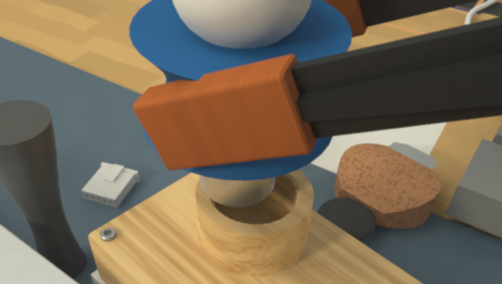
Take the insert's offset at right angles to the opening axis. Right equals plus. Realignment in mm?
5.5 mm
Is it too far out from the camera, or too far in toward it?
Too far out from the camera, 1.6 mm.
